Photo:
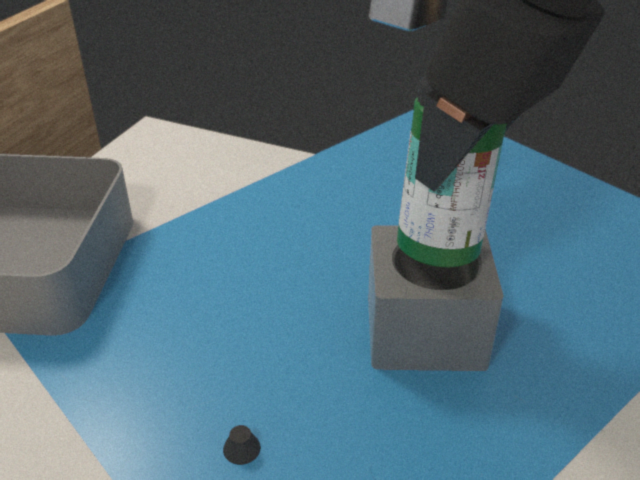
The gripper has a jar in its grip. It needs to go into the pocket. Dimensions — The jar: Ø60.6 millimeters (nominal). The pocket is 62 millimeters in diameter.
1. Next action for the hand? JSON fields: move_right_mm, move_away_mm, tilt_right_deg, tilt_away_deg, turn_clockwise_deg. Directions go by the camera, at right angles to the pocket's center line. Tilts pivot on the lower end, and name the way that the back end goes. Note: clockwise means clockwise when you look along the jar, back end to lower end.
{"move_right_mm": 0.3, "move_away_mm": -0.1, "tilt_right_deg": -2, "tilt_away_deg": -8, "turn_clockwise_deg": 0}
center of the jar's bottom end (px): x=438, y=245
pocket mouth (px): x=436, y=260
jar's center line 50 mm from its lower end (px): x=448, y=183
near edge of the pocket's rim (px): x=433, y=287
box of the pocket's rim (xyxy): [394, 234, 479, 288]
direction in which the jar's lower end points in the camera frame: [-0.06, 0.86, 0.50]
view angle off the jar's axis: 60°
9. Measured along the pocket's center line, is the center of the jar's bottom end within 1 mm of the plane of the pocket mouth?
no
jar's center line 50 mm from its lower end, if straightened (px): x=445, y=188
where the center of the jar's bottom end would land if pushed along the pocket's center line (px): x=436, y=260
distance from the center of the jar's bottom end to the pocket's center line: 0 mm
